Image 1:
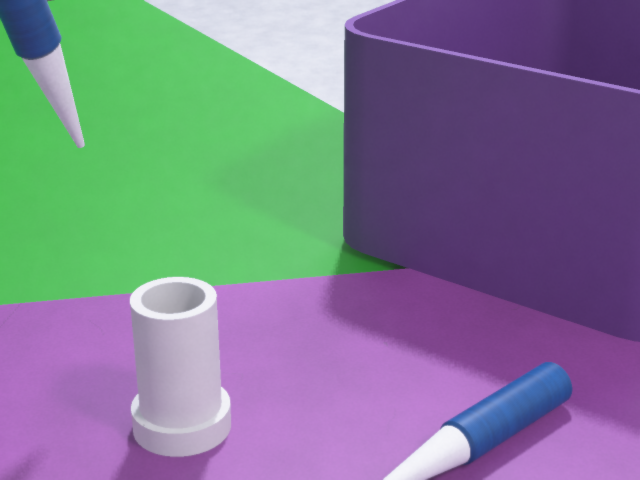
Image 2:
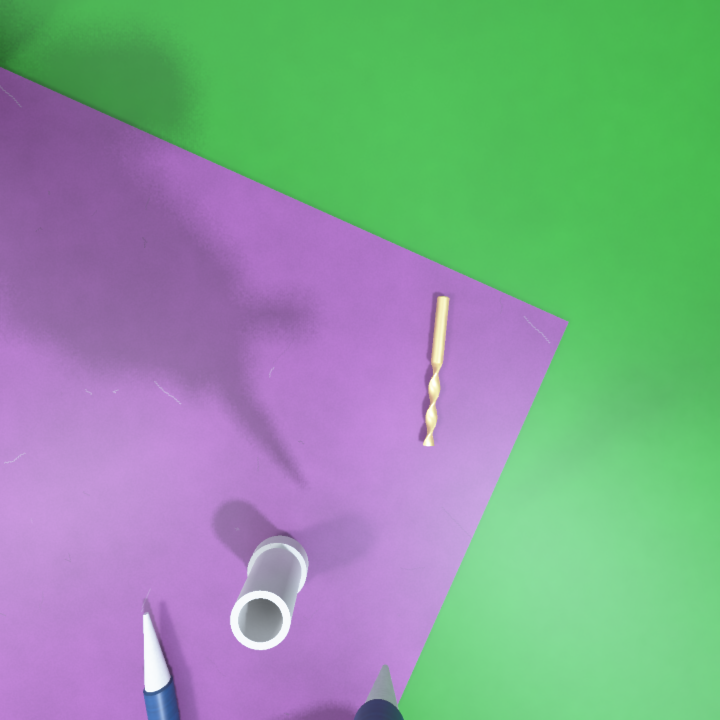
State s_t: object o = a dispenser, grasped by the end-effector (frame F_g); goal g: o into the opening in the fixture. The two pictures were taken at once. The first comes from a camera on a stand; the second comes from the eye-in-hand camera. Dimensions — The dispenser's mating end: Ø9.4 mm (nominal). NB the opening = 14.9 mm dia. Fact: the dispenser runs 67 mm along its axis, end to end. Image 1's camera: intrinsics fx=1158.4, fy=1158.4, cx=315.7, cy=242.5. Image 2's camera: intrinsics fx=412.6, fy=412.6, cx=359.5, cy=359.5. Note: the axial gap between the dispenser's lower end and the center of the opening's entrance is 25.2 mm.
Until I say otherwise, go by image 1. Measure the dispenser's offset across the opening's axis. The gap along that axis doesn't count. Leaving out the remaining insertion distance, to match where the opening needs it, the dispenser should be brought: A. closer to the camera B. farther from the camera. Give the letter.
A

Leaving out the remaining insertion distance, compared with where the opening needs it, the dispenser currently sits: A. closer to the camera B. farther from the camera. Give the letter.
B

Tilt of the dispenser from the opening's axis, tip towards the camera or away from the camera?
Away

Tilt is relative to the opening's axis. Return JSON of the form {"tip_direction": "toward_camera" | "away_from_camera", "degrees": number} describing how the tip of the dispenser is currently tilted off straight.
{"tip_direction": "away_from_camera", "degrees": 14}

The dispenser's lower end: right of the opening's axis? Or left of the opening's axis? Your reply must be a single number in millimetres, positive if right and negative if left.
-18.4

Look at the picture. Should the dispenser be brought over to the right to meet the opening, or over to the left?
right

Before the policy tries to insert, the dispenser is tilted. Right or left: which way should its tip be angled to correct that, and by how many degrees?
Left, 14 degrees
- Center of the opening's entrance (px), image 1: (173, 297)
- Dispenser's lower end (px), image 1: (81, 145)
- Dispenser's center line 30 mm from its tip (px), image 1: (37, 42)
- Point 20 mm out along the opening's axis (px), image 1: (167, 219)
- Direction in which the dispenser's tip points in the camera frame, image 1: [0.19, 0.72, 0.66]
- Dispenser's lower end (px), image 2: (385, 668)
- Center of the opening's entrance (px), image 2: (260, 620)
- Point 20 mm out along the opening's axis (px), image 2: (244, 666)
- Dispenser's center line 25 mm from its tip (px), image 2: (380, 718)
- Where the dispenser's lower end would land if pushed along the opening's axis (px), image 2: (379, 610)
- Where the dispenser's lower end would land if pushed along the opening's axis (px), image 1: (90, 237)

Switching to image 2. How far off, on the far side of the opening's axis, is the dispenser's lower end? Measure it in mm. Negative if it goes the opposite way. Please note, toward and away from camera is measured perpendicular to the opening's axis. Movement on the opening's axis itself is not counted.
-7.9

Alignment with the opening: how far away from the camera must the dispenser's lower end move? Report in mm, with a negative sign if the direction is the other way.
7.9
